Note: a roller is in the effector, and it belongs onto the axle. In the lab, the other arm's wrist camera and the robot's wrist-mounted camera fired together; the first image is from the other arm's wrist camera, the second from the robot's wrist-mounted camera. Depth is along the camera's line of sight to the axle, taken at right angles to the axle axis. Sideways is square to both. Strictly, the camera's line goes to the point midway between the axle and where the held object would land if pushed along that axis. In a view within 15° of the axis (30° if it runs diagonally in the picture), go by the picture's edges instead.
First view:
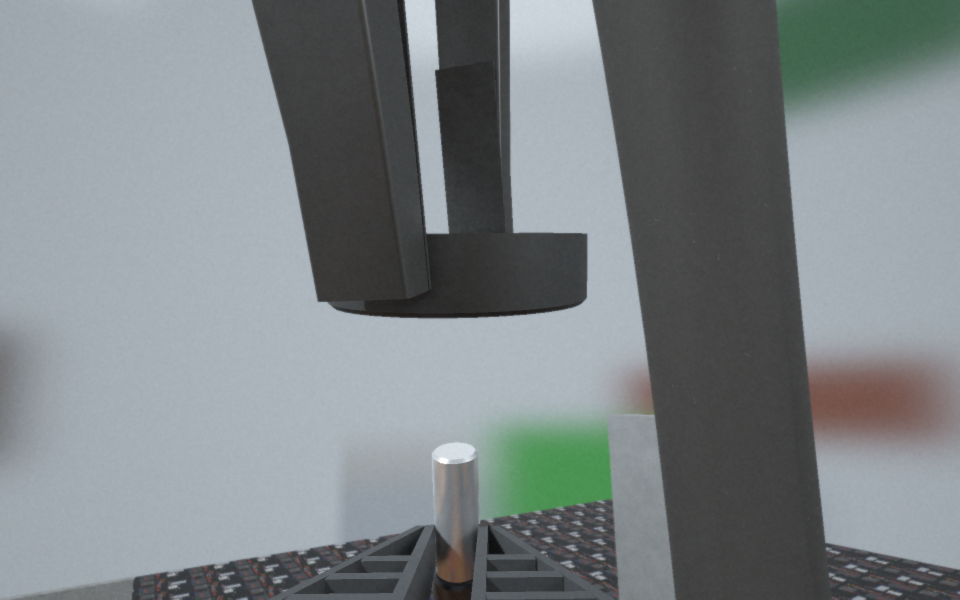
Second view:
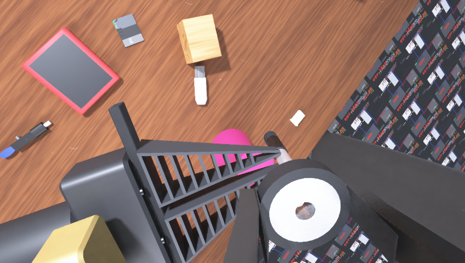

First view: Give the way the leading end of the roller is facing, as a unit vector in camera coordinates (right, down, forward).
[0.01, 0.99, 0.11]

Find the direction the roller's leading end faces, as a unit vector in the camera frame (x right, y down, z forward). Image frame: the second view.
[-0.09, -0.29, 0.95]

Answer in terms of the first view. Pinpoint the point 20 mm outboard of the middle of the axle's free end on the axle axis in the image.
(451, 348)

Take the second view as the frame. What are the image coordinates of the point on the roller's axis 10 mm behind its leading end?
(304, 209)

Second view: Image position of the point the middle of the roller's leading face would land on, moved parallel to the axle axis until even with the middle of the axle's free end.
(284, 173)

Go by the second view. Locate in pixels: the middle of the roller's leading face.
(297, 198)

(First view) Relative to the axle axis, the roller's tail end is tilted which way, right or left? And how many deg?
1° right

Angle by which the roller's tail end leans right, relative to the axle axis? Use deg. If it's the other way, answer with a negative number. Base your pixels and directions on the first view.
1

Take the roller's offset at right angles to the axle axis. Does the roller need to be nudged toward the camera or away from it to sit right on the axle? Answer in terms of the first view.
Away from it

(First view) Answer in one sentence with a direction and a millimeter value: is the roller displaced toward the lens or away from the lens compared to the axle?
It is displaced 4.1 mm toward the lens.

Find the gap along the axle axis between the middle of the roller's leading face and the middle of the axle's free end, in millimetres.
29.3

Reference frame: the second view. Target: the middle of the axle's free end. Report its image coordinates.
(289, 169)

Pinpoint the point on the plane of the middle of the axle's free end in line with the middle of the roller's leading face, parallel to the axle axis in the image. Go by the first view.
(463, 459)

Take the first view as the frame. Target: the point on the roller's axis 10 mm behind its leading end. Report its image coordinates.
(457, 244)

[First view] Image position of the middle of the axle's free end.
(454, 450)

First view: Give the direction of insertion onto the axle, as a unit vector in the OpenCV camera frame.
[0.02, 0.99, 0.13]

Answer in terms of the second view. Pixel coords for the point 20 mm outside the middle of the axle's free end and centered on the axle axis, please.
(299, 184)

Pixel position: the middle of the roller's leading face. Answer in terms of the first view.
(458, 301)

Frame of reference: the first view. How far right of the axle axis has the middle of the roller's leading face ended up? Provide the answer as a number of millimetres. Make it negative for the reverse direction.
1.5

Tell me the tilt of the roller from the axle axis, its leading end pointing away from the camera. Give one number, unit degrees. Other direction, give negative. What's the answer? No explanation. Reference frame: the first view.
-2

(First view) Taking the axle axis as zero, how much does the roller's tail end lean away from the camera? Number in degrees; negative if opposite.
2

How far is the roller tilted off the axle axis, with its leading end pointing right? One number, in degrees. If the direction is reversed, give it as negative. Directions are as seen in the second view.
-1

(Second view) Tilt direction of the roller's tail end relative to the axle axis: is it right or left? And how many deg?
1° right

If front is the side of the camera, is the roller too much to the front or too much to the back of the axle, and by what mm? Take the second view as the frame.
Too much to the back, 0.8 mm.

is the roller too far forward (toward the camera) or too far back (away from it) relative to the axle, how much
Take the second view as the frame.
too far back, 0.8 mm

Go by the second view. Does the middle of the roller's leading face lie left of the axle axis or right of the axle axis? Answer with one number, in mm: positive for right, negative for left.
-4.3
